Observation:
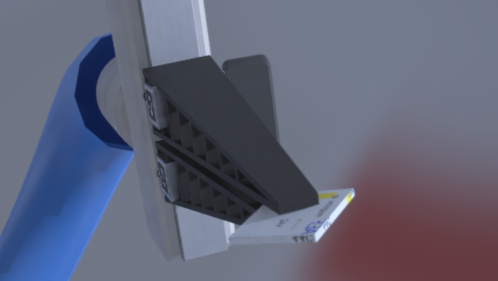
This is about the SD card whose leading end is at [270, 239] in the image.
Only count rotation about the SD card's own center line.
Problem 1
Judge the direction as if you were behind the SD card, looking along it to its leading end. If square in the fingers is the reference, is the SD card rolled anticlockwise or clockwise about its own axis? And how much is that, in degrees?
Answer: clockwise, 6°
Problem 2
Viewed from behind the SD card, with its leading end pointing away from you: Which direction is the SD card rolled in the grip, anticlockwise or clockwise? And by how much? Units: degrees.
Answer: clockwise, 6°
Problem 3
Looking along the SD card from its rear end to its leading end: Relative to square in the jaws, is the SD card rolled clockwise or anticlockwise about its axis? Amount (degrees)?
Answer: clockwise, 6°
